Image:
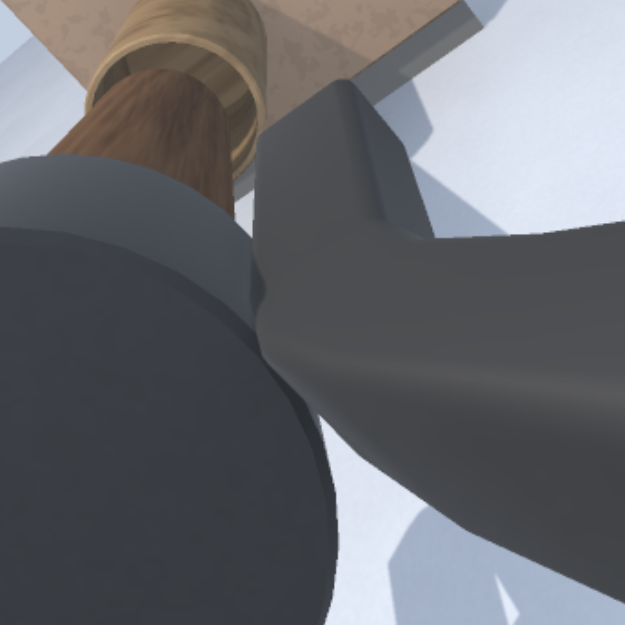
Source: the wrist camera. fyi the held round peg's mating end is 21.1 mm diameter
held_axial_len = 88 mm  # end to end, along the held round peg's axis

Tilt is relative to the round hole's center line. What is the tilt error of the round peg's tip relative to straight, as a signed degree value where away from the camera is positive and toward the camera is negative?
+15°

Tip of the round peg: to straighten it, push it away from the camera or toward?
Toward

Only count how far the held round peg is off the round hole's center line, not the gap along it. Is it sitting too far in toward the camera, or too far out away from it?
Too far out away from it

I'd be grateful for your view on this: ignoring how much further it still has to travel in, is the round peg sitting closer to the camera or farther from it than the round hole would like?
farther

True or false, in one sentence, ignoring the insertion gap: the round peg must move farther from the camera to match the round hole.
False, it must not move farther from the camera.

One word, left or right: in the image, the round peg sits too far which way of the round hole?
left
